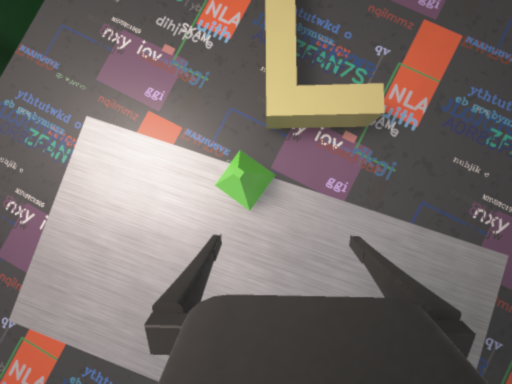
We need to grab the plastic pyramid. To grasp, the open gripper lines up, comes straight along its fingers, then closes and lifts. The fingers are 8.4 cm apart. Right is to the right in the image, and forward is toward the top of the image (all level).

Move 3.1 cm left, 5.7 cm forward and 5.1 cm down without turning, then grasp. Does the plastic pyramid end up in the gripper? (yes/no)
no

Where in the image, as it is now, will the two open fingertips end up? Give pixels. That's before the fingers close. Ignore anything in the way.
(200, 168) and (291, 167)
